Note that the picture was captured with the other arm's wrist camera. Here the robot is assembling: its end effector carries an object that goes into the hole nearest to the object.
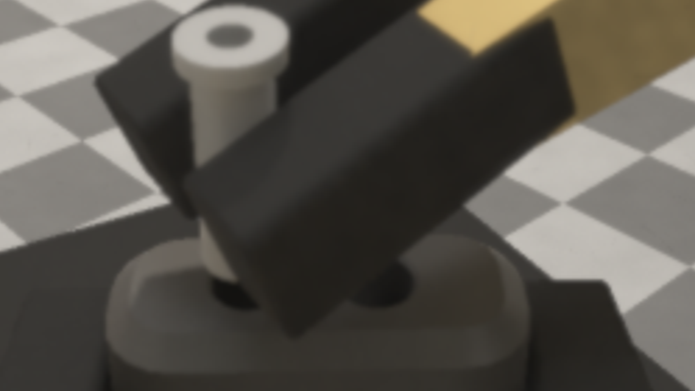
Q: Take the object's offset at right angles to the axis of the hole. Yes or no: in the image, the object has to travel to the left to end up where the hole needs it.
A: No
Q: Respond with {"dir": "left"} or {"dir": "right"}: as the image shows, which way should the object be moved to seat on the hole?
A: {"dir": "right"}
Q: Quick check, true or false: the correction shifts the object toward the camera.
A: False
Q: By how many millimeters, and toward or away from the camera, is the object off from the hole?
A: 2.6 mm toward the camera.
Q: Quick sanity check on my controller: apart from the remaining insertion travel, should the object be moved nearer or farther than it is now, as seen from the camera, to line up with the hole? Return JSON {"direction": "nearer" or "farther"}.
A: {"direction": "farther"}
